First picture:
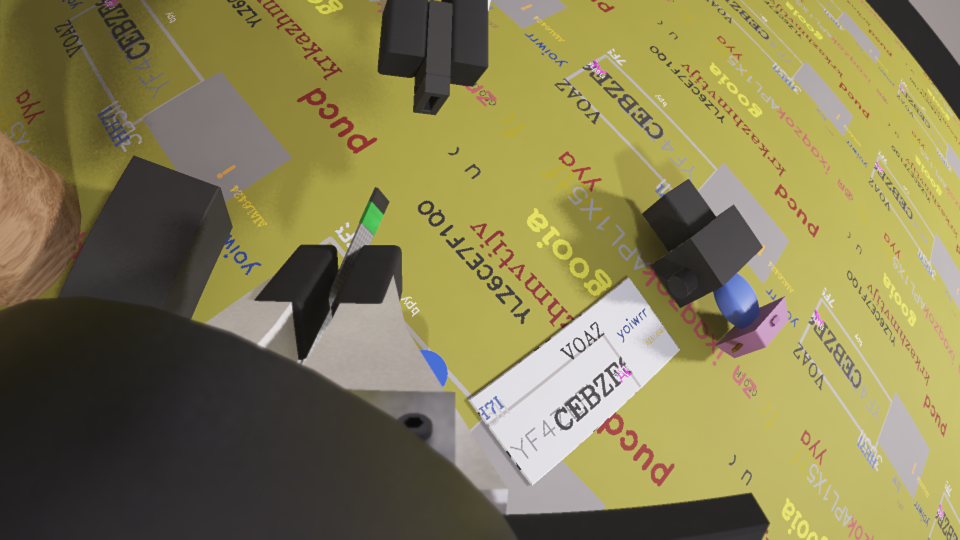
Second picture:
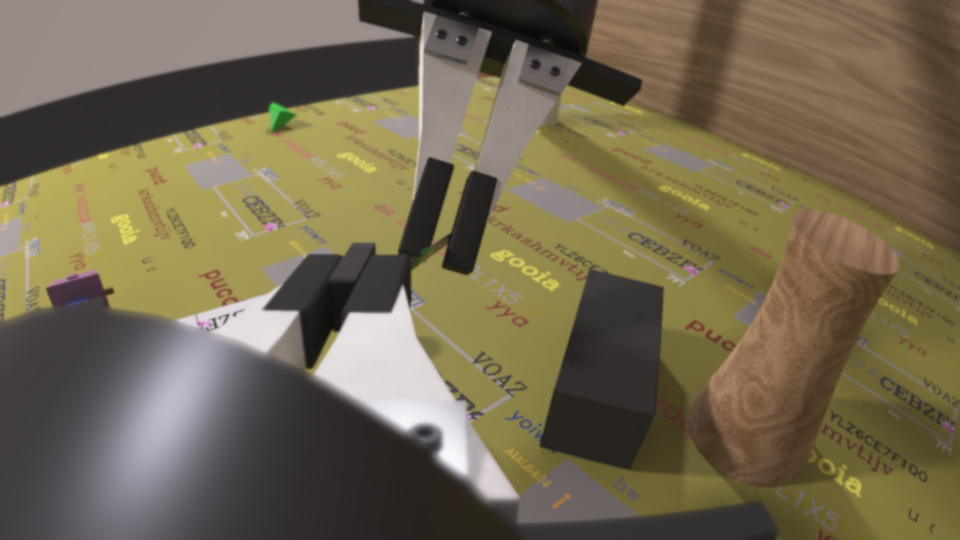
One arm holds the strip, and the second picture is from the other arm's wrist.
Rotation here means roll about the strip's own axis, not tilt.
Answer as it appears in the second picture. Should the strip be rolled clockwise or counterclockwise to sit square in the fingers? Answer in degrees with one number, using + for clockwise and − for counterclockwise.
-16
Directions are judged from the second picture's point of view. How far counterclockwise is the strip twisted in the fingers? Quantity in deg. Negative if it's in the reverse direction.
-16
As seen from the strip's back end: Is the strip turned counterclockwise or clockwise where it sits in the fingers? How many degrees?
16° counterclockwise
